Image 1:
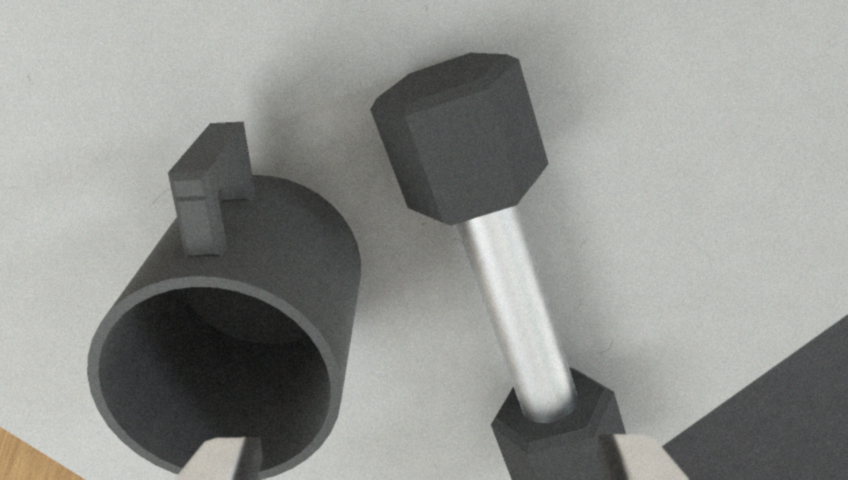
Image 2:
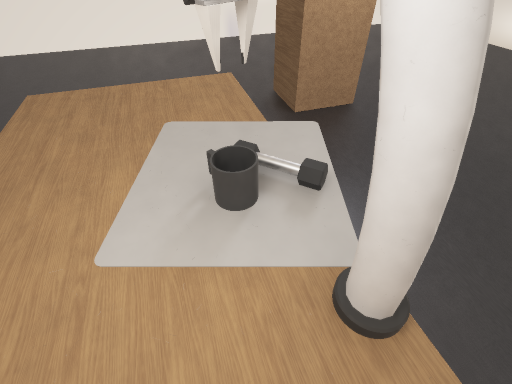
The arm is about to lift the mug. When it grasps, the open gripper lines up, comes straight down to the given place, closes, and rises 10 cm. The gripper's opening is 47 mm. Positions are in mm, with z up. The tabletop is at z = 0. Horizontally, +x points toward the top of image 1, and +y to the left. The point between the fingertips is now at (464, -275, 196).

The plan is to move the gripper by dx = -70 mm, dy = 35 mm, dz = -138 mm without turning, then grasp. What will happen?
It's held firmly, and lifts cleanly.

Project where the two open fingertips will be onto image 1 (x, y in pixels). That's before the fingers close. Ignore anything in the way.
(257, 333) and (393, 332)

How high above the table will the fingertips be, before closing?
58 mm

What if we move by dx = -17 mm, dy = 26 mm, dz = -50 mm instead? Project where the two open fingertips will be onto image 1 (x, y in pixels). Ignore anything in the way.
(194, 348) and (417, 346)
